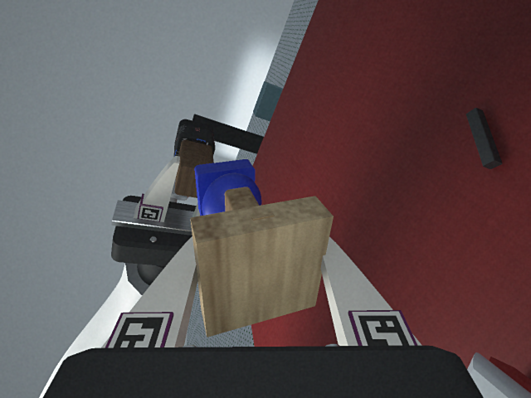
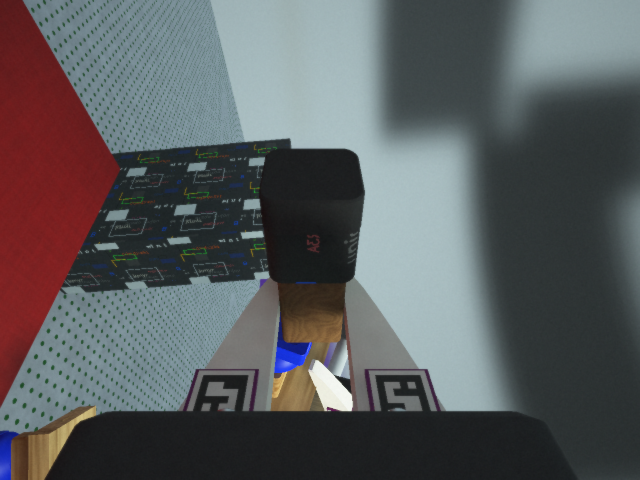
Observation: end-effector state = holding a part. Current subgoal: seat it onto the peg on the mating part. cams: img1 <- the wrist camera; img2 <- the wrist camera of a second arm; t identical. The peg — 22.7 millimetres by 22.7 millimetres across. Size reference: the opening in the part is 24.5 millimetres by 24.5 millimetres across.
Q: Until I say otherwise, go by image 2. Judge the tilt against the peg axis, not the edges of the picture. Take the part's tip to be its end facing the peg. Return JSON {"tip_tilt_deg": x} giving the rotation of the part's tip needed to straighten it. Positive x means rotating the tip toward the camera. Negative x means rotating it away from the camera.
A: {"tip_tilt_deg": -6}
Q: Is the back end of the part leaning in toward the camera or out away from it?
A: away
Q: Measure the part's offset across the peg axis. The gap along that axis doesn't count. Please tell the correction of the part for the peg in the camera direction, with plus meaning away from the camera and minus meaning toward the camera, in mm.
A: -16.2 mm
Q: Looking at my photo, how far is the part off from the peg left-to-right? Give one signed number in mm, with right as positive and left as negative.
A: -12.1 mm
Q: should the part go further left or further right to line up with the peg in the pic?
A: further right
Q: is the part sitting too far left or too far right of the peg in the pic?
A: too far left
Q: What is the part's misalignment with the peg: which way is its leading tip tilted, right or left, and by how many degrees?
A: Right, 6 degrees
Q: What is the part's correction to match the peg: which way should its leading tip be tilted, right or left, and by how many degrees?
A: Left, 6 degrees
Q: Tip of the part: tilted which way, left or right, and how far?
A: 6° to the right
